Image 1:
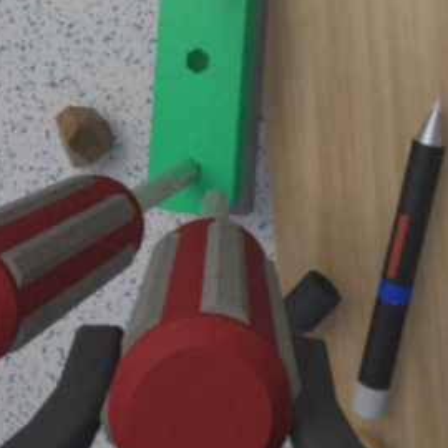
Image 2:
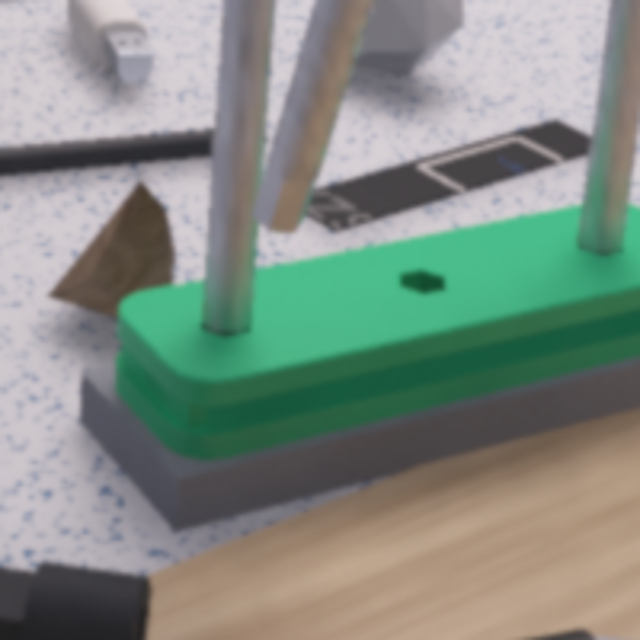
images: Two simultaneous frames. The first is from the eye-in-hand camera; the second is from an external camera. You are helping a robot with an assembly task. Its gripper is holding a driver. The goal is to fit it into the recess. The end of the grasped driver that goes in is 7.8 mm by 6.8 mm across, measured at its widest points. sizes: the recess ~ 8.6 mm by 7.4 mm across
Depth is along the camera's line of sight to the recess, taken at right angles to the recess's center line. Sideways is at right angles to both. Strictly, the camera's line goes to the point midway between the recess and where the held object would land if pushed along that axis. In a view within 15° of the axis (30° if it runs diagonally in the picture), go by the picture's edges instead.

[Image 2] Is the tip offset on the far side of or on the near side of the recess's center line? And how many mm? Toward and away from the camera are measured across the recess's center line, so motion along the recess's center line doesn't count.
near side, 35.1 mm

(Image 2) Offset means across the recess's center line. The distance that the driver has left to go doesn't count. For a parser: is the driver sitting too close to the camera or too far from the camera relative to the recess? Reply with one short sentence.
It is too close to the camera.

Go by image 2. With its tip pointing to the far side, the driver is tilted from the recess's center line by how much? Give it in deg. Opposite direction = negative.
11

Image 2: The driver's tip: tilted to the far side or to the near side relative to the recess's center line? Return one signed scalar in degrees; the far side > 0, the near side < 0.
11

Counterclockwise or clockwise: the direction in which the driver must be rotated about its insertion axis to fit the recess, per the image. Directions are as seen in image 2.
counterclockwise

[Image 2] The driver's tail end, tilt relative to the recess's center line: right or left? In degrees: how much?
right, 10 deg

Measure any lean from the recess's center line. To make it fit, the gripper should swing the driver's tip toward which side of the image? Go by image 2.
Right
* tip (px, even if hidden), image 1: (215, 200)
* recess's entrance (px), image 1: (197, 61)
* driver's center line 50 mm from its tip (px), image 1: (212, 239)
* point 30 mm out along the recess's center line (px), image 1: (167, 66)
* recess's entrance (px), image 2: (422, 281)
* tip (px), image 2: (277, 220)
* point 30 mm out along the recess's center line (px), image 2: (440, 112)
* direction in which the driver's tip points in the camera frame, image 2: [-0.25, 0.81, 0.54]
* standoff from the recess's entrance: 25.7 mm
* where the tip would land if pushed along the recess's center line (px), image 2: (264, 376)
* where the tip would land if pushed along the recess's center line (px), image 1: (237, 183)
